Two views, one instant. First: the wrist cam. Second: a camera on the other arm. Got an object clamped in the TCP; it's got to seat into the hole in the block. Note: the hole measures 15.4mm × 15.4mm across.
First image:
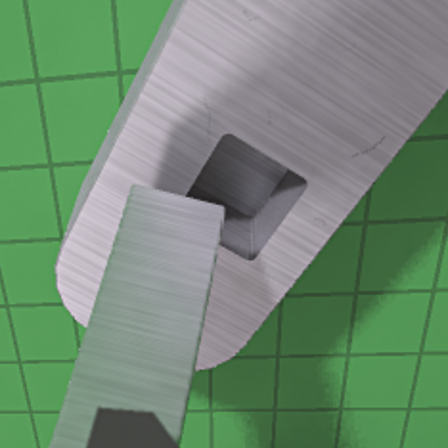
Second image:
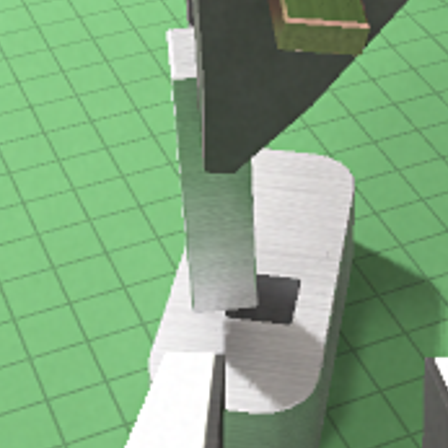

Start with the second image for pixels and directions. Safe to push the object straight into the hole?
Not yet. Tilt the object's rear end 7.9° to the far side, pivoting on its tip. Twist it 16.7° clockwise, as seen from its rear end. Shift the object 9.3 mm right and 4.8 mm to the far side. Then slide it straight in.
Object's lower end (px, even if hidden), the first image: [168, 234]
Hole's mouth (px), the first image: [239, 200]
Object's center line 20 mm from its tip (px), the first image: [147, 319]
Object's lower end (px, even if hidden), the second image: [222, 286]
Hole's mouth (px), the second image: [263, 297]
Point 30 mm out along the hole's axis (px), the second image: [263, 195]
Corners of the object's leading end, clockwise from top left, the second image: [191, 267], [247, 261], [254, 306], [195, 313]
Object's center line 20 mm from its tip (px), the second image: [218, 226]
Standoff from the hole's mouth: 8.0 mm
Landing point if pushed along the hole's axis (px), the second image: [222, 313]
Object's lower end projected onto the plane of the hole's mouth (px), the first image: [173, 210]

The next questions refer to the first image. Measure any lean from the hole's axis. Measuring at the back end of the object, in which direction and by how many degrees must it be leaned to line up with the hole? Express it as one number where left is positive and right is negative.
-3.3°

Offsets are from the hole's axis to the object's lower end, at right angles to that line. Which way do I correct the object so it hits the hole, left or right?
right

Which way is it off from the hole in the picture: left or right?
Left

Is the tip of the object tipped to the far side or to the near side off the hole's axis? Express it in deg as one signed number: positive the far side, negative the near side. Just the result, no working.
-7.3

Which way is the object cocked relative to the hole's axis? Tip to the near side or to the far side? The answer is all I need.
Near side

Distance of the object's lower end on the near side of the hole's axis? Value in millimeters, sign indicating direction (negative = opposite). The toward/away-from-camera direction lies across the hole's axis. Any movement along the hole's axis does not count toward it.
-2.3

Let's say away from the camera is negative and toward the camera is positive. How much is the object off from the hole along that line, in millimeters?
-2.3 mm
